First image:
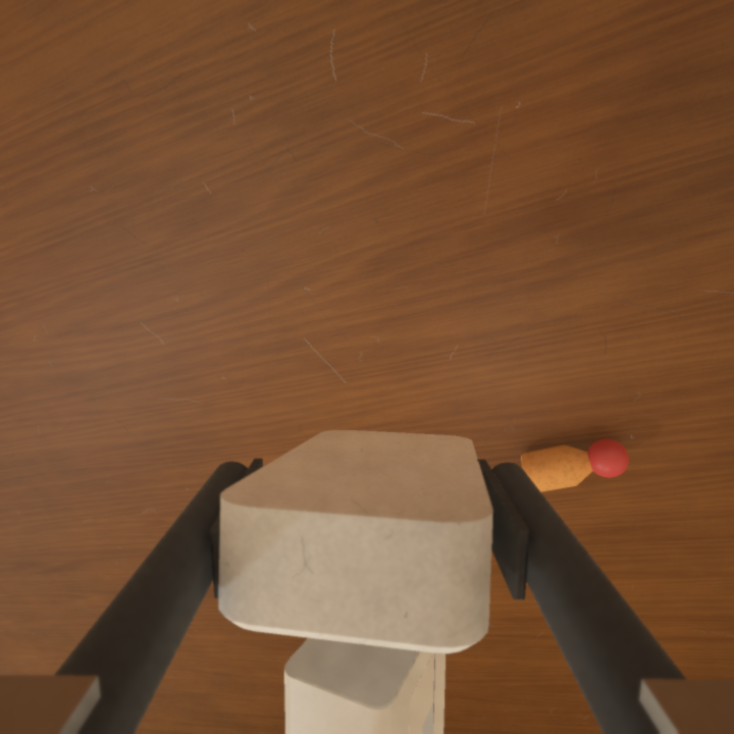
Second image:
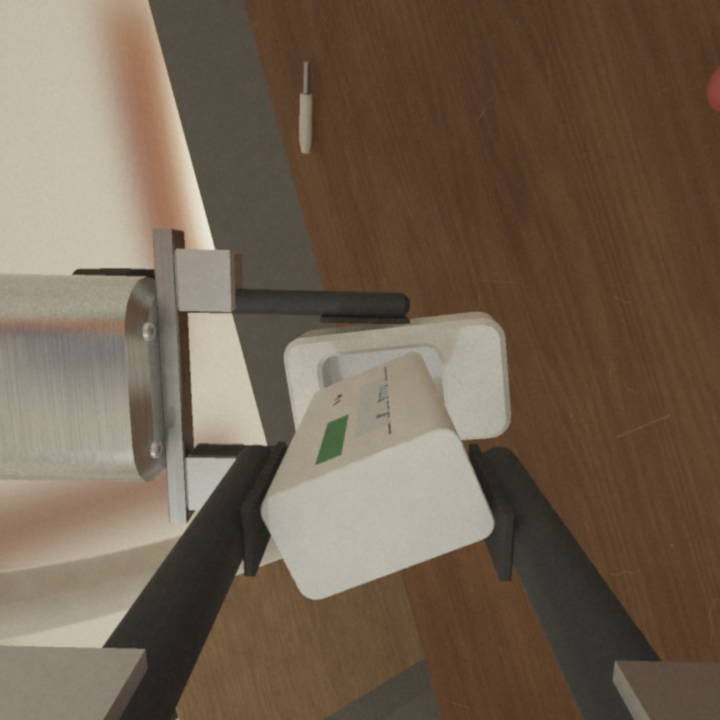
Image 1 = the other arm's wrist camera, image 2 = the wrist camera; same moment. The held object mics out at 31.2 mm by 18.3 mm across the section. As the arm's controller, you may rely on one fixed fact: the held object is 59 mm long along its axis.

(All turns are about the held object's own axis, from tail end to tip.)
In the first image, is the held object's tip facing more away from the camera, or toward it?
Toward
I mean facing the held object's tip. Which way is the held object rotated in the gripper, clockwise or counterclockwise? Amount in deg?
Clockwise, 24°
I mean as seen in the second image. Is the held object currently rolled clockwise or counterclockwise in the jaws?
Counterclockwise
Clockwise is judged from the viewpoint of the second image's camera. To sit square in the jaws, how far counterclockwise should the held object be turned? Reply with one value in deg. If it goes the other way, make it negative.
-24
